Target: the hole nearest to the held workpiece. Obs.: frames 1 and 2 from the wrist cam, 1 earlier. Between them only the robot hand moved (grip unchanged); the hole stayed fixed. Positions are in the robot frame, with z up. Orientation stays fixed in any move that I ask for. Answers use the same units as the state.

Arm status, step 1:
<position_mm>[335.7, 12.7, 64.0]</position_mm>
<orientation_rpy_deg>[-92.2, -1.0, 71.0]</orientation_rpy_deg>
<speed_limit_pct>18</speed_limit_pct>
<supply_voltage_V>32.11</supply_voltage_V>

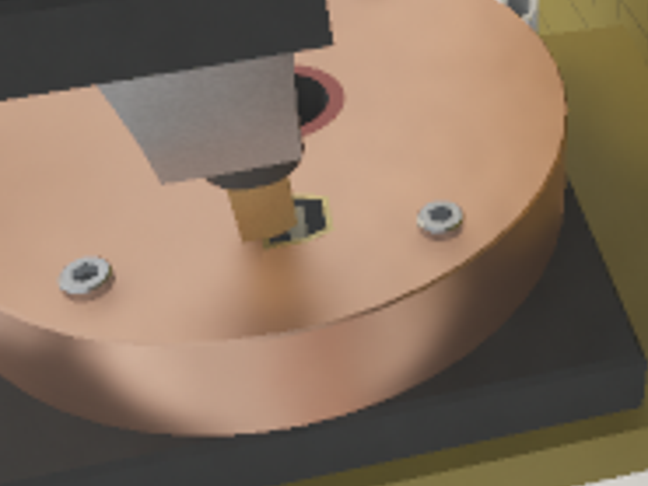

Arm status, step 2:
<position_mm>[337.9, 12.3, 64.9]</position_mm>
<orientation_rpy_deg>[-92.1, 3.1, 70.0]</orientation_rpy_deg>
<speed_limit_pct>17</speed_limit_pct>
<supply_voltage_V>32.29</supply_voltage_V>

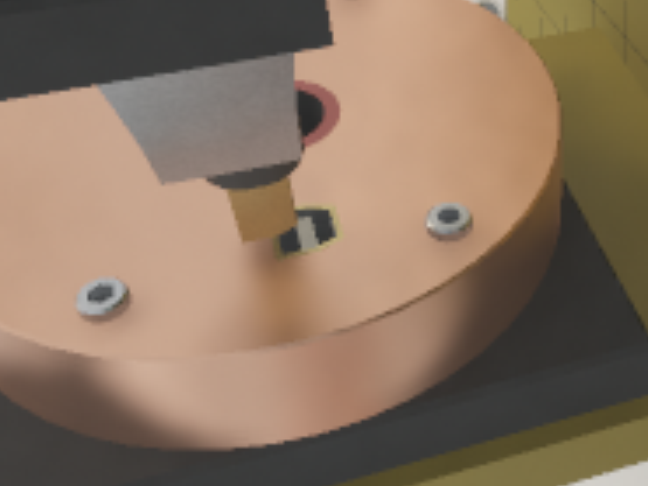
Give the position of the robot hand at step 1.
[335.7, 12.7, 64.0]

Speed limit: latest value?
17%
